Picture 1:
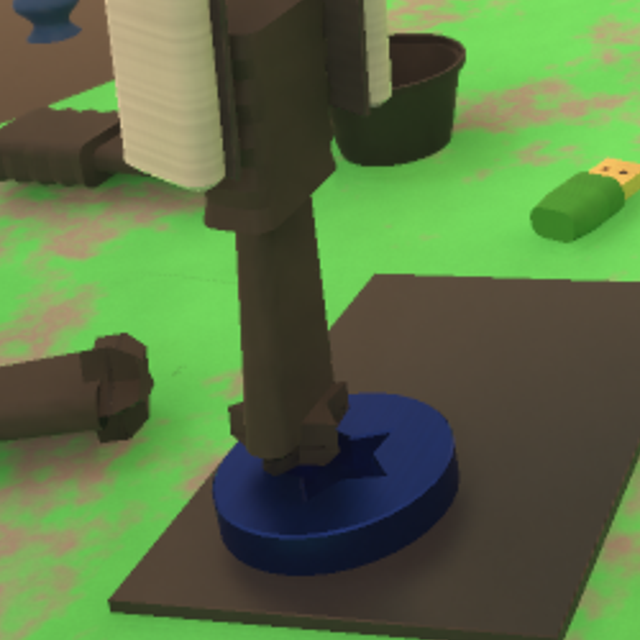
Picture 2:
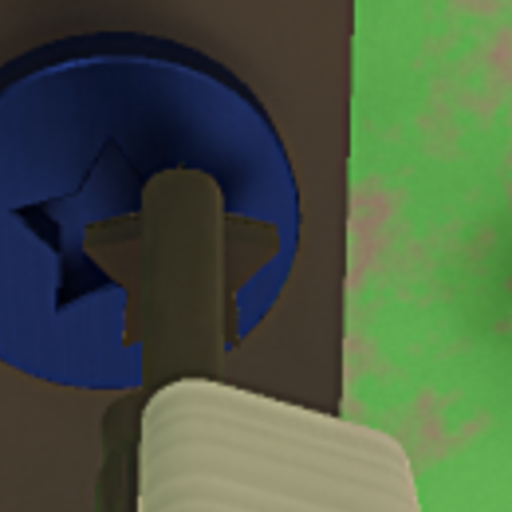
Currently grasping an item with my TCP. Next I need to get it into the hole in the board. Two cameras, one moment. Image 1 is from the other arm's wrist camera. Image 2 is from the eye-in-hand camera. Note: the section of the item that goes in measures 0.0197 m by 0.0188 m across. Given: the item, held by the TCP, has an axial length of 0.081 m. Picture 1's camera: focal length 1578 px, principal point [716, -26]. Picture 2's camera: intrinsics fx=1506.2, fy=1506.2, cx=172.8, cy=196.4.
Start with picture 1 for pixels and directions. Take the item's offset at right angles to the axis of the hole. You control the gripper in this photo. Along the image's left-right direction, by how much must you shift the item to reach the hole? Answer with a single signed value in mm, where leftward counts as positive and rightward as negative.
-6.0 mm
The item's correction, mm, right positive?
6.0 mm
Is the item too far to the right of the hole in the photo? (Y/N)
N
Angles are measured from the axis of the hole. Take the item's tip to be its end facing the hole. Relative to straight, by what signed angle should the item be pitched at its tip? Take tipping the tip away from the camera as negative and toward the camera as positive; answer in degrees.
+4°
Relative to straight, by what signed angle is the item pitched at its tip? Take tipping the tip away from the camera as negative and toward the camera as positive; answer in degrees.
-4°
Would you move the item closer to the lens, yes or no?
Yes
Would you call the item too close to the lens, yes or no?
No
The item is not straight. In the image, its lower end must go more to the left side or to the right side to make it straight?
right
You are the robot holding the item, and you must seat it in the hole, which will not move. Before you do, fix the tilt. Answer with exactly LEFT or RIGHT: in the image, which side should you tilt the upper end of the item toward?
LEFT
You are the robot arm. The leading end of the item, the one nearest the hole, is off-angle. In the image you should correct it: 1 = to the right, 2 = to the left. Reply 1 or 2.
1
